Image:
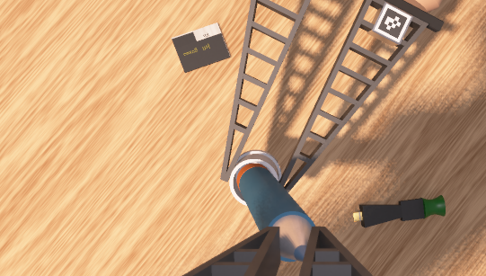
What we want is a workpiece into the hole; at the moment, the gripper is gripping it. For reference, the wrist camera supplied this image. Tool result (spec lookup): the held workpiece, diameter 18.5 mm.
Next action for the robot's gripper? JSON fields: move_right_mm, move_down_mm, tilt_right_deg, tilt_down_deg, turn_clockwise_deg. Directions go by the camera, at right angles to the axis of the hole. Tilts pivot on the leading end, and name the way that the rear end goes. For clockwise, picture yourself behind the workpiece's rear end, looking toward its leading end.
{"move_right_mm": -0.2, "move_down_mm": 2.7, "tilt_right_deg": -9, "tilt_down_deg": -1, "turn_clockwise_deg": 0}

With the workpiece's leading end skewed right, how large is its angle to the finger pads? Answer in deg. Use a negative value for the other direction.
-16

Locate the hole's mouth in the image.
(254, 183)

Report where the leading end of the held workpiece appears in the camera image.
(254, 179)

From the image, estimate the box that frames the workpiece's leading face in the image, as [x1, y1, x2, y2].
[238, 164, 269, 194]

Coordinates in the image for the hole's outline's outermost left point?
(232, 183)

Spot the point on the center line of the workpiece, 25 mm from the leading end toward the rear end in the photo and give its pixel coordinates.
(260, 188)

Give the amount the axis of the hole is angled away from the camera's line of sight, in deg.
11

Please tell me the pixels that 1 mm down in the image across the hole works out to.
1.8

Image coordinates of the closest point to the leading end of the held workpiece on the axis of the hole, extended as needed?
(253, 184)

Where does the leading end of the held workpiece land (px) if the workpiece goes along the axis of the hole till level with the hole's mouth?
(254, 178)
